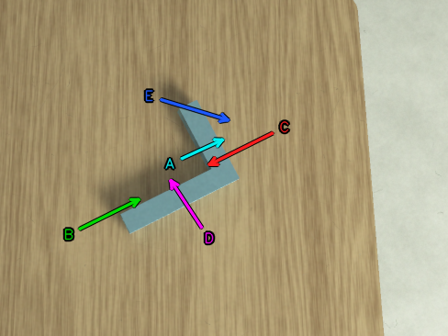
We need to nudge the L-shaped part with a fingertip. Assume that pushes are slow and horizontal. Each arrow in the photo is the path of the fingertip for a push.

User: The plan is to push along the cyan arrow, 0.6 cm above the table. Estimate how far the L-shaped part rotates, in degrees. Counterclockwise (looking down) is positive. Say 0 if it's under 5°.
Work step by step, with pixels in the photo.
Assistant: The push goes from (181, 158) to (222, 139).
In the photo, it goes mostly right.
The center of mass is at (188, 174).
The push's line passes above the center of mass.
Pushing right, above the center of mass, turns it clockwise.
Answer: -6
